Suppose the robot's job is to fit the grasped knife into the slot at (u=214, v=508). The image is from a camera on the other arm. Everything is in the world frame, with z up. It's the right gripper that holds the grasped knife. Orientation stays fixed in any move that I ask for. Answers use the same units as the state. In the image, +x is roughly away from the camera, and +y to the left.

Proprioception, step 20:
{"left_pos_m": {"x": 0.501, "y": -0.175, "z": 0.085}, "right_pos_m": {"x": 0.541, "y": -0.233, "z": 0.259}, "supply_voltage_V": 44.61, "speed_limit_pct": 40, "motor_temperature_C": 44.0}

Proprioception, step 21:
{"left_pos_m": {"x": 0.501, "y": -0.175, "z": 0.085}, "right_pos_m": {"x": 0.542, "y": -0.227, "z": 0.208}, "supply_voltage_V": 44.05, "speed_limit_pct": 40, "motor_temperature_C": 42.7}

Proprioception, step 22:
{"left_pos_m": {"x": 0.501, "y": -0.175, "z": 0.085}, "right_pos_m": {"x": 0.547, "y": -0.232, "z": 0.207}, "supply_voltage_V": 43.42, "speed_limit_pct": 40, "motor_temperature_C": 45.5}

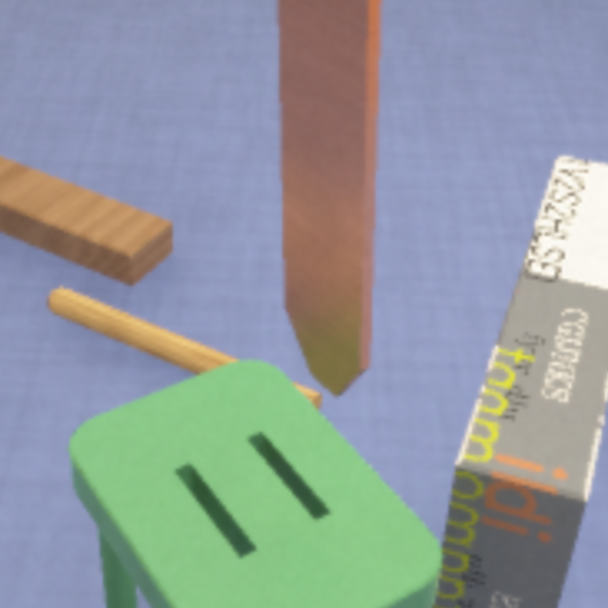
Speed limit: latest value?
40%
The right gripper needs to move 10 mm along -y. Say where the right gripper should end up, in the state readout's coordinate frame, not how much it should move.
{"x": 0.547, "y": -0.242, "z": 0.207}
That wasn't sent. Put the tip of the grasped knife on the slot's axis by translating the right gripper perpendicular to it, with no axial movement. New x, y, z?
{"x": 0.540, "y": -0.218, "z": 0.207}
